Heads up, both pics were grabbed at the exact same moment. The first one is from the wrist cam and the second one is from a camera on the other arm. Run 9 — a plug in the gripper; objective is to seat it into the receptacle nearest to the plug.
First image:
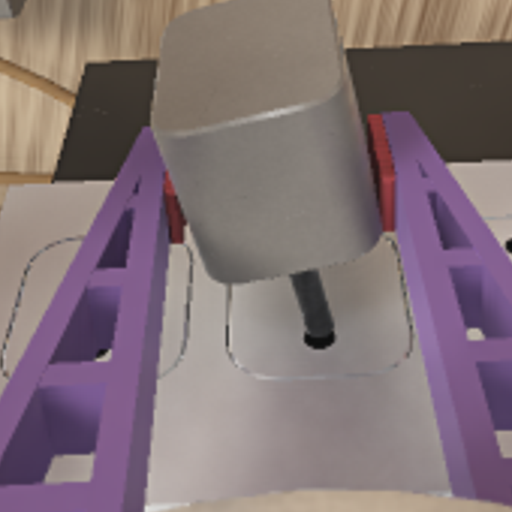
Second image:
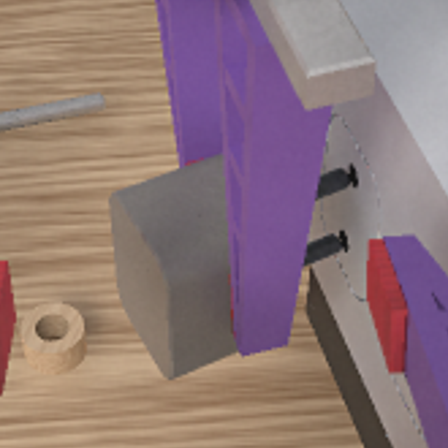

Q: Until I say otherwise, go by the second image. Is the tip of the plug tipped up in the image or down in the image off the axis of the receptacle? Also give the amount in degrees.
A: 9° up
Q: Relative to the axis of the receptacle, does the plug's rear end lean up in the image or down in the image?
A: down
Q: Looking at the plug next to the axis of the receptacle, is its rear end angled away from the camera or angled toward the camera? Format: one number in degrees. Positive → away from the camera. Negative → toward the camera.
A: -7
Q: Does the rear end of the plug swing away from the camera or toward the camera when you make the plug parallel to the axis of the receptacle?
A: away
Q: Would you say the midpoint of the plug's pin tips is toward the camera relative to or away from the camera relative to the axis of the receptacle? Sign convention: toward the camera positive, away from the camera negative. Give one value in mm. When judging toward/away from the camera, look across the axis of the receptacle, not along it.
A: -0.3
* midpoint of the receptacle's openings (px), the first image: (316, 295)
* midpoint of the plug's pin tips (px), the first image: (317, 287)
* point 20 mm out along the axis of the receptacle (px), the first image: (312, 196)
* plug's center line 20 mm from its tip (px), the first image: (287, 190)
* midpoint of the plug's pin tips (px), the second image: (341, 210)
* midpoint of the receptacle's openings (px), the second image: (348, 209)
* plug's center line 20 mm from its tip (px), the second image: (254, 244)
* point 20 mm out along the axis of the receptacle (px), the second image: (253, 229)
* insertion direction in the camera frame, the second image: [0.97, -0.20, 0.16]
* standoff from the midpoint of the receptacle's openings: 1.4 mm
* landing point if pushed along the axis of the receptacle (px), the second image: (348, 209)
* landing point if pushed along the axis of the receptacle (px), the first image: (317, 294)
